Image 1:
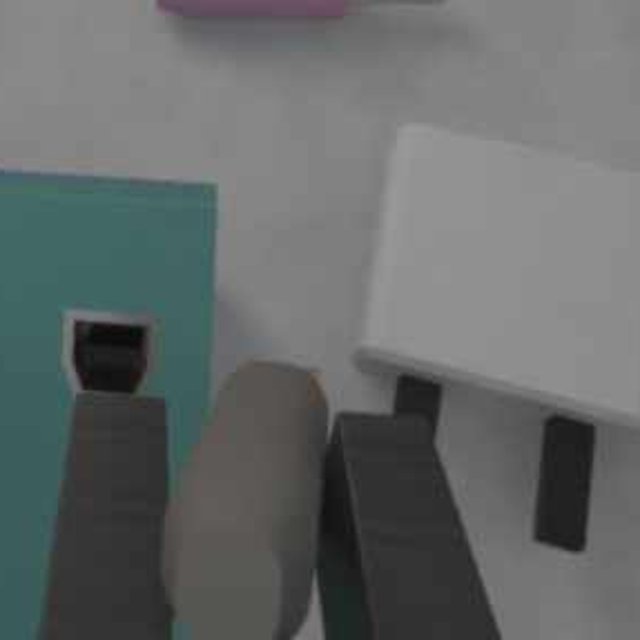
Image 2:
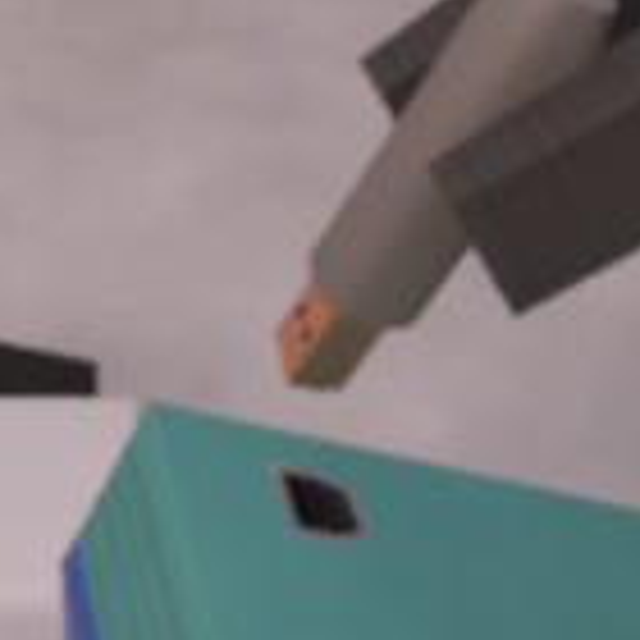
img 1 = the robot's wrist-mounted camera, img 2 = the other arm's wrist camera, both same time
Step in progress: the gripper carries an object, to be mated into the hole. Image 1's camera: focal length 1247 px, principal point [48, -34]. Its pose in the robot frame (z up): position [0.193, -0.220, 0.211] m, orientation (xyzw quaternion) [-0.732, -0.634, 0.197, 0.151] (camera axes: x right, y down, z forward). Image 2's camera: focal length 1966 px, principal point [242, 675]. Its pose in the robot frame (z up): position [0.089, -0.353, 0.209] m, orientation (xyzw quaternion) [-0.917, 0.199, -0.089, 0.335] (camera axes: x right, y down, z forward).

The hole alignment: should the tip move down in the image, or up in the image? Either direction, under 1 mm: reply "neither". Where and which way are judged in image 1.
up

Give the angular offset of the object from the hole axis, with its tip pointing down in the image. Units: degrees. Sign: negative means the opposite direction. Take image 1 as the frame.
1
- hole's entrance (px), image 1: [109, 357]
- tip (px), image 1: [280, 397]
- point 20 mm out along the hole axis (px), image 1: [93, 407]
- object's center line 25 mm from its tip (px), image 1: [261, 466]
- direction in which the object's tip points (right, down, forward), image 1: [0.25, 0.08, 0.97]
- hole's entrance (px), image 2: [321, 505]
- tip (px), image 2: [308, 365]
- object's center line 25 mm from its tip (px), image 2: [423, 201]
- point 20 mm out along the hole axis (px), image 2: [413, 363]
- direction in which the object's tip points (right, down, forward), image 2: [-0.44, 0.56, 0.70]
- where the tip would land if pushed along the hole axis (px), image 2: [293, 390]
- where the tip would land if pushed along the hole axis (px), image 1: [278, 388]

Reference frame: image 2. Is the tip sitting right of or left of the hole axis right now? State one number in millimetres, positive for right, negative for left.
-9.2

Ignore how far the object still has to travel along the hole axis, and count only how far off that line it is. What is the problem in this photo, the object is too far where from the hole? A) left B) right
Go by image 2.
A
